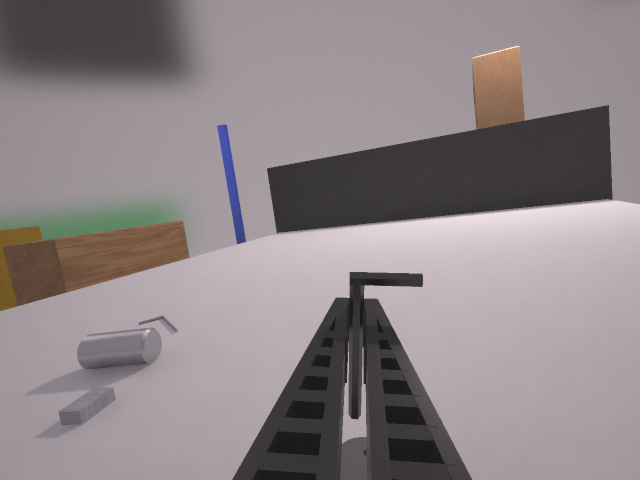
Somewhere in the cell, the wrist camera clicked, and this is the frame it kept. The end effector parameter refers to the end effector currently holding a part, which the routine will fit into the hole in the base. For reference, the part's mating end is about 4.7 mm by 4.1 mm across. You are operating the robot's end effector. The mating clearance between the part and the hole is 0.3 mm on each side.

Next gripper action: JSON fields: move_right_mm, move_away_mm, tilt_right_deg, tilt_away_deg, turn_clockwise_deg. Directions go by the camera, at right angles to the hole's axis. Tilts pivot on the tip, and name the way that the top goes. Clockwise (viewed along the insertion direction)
{"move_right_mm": 3.8, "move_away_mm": -2.5, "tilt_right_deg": -7, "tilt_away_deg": 15, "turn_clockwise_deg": 3}

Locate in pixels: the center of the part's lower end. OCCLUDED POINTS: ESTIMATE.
x=354, y=415

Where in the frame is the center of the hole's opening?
x=369, y=452

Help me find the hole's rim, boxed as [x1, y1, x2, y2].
[363, 447, 376, 456]

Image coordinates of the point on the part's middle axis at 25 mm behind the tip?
x=355, y=361

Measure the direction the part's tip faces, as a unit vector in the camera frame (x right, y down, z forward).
[0.01, 0.93, 0.37]

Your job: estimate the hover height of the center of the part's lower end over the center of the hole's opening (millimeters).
13.7

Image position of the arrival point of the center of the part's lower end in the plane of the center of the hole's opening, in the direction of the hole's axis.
x=359, y=448
